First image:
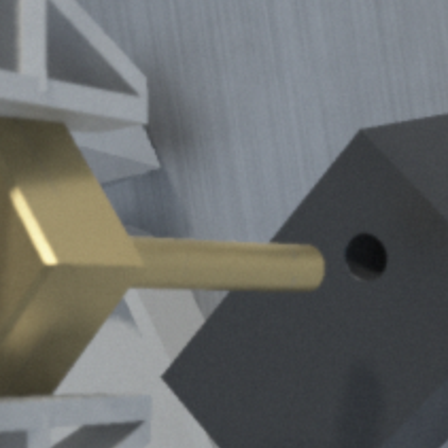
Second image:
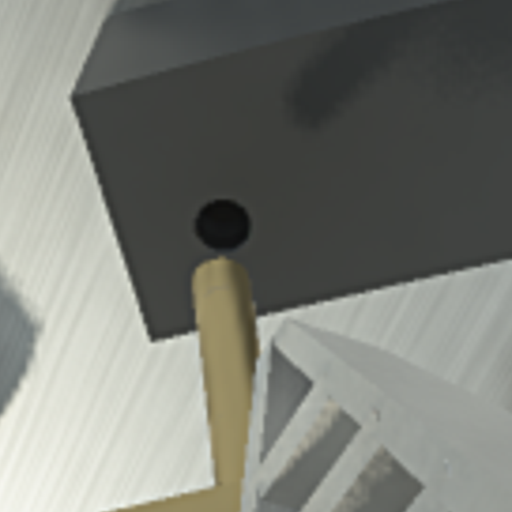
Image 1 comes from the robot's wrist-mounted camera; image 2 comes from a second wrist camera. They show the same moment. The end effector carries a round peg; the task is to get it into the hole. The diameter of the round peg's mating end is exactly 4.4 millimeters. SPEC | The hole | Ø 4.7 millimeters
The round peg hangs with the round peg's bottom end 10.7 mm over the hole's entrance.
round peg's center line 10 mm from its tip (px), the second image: x=232, y=366
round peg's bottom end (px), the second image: x=220, y=281
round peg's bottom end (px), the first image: x=306, y=268
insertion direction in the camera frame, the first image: [0.60, -0.18, 0.78]
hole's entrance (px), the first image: x=365, y=257
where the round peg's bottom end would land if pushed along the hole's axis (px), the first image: x=363, y=250
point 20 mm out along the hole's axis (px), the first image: x=254, y=293
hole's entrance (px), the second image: x=223, y=225
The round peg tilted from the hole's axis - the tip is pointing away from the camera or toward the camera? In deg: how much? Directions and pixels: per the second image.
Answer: toward, 15°
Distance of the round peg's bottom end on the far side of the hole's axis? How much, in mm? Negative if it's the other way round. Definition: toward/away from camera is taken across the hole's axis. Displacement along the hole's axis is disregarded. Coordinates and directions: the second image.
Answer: 0.7
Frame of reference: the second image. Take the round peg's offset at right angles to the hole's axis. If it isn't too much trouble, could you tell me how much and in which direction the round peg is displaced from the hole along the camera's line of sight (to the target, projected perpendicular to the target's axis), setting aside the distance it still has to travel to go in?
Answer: 0.7 mm away from the camera
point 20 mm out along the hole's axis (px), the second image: x=220, y=322
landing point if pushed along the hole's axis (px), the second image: x=221, y=233
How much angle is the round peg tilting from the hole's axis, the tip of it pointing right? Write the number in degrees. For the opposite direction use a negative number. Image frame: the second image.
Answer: -6
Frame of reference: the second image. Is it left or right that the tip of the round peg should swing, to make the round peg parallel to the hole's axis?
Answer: right
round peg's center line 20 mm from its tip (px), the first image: x=141, y=262
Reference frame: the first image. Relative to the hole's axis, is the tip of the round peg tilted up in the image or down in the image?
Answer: down
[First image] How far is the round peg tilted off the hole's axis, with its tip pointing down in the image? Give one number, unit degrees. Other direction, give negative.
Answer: 14
